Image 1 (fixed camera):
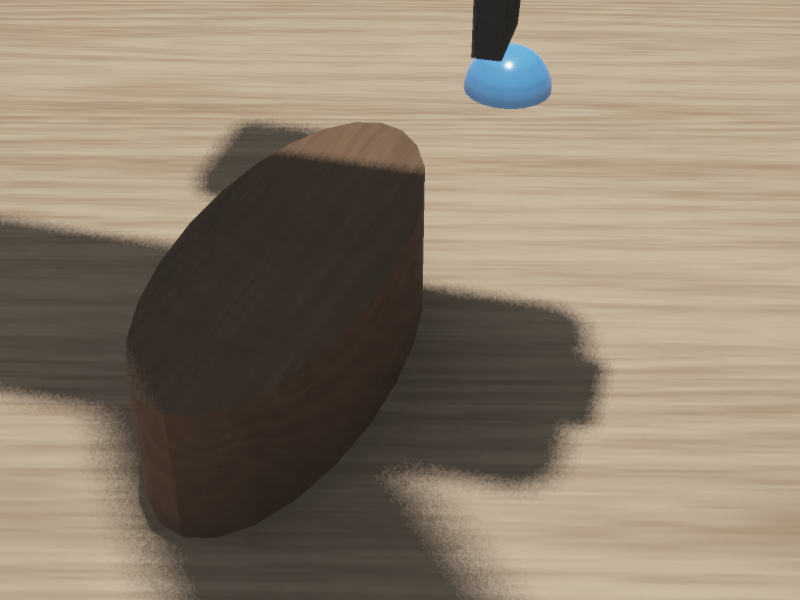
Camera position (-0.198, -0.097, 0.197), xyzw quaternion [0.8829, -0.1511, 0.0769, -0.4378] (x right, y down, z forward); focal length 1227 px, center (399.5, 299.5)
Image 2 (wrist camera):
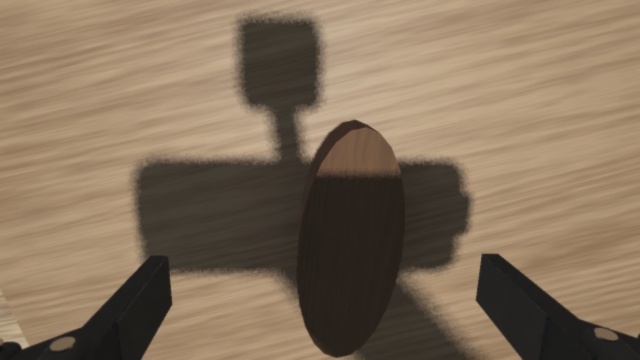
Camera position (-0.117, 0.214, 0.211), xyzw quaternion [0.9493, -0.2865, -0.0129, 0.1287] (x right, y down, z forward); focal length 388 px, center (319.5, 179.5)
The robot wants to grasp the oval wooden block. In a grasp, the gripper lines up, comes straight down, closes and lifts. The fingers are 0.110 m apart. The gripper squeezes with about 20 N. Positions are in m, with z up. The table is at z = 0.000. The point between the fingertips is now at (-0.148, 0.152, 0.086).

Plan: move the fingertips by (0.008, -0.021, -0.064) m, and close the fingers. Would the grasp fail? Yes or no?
No
